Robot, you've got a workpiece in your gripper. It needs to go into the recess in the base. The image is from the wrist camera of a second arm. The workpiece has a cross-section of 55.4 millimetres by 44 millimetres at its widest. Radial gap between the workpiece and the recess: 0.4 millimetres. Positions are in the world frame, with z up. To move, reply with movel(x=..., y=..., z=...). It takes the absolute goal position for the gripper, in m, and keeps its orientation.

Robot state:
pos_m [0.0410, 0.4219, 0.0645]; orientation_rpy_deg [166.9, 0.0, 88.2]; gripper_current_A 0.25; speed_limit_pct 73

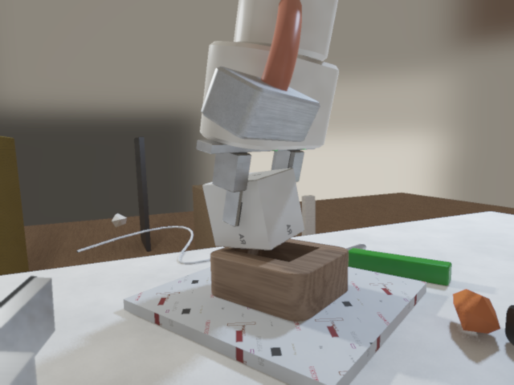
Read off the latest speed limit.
73%
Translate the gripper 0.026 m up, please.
movel(x=0.0410, y=0.4219, z=0.0905)
